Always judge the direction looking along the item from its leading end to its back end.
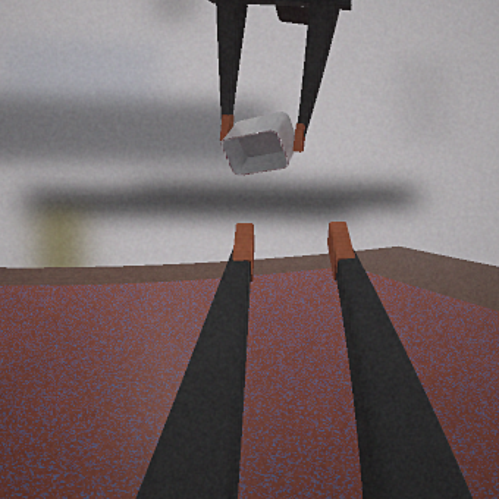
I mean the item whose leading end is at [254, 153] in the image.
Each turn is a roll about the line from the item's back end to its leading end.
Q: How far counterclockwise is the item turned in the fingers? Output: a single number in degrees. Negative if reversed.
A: 20
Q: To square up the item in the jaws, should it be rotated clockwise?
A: Yes
